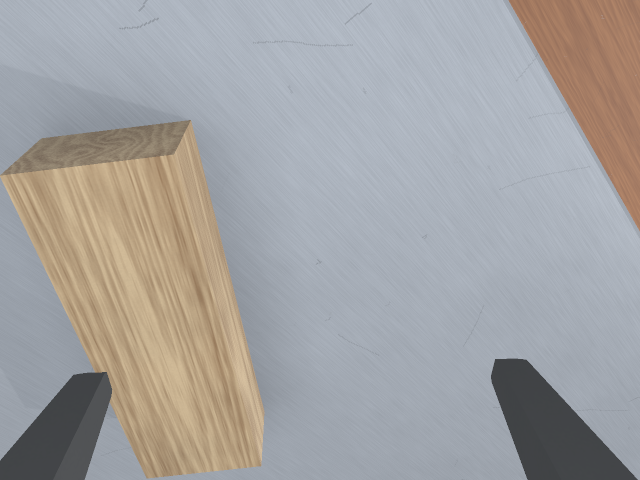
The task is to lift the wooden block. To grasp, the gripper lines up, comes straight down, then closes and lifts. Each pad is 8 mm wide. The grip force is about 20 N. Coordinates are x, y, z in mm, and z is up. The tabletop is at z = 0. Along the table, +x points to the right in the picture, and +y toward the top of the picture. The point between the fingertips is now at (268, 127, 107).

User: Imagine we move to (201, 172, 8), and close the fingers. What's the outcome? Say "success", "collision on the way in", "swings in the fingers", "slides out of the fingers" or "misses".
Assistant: misses
